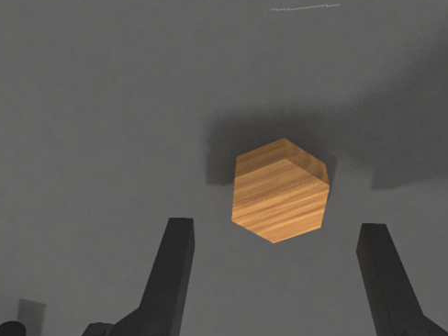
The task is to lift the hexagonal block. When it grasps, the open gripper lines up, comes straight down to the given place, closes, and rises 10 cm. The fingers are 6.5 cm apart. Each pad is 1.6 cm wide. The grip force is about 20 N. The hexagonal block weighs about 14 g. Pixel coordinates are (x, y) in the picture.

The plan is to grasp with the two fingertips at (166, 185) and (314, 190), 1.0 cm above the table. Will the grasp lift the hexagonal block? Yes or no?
No
